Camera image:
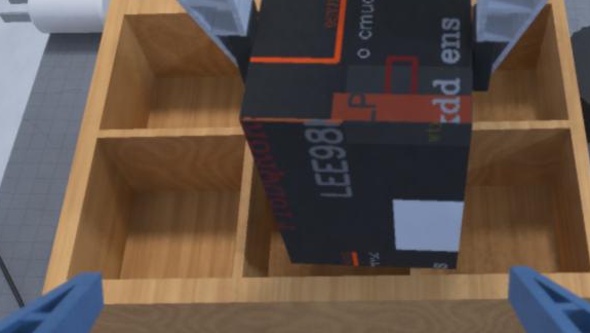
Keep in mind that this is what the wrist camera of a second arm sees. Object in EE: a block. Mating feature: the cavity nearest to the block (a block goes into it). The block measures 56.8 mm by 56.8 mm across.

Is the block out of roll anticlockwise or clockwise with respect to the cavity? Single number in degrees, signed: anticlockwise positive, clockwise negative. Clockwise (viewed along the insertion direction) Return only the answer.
-3

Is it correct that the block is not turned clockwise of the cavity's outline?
No

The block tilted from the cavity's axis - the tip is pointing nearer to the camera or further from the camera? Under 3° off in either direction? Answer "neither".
neither

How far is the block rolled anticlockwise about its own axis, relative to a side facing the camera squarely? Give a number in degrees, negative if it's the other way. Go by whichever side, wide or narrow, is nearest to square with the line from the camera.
-8

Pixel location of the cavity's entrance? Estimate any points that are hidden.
(328, 200)

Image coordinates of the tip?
(378, 193)

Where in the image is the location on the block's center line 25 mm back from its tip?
(374, 158)

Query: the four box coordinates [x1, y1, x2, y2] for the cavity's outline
[242, 131, 410, 277]

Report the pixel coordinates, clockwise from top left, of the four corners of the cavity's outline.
(255, 134), (407, 131), (410, 275), (242, 277)

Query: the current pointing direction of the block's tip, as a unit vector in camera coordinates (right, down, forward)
[0.04, 0.51, 0.86]

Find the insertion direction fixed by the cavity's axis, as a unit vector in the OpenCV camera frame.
[0.04, 0.49, 0.87]

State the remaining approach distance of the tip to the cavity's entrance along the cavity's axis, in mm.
2.8 mm

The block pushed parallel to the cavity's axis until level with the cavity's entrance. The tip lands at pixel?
(378, 197)

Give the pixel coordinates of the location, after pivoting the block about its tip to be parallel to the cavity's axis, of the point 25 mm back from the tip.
(375, 159)
